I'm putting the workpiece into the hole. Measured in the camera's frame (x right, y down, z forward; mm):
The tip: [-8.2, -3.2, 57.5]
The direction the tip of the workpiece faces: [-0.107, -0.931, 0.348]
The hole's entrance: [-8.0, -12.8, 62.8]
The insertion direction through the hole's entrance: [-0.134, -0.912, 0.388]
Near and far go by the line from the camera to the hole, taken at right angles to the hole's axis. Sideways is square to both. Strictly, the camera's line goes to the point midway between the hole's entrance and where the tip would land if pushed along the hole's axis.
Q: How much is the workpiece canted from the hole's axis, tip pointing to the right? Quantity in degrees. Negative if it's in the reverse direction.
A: 1
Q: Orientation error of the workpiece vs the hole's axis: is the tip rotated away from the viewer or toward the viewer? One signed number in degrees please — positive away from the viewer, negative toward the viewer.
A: -3
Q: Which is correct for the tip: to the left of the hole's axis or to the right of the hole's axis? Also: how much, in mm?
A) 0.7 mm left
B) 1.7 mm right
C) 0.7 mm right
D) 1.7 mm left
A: D
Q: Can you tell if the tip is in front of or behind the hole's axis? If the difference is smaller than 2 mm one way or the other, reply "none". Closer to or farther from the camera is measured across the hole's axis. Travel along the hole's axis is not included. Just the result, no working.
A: none
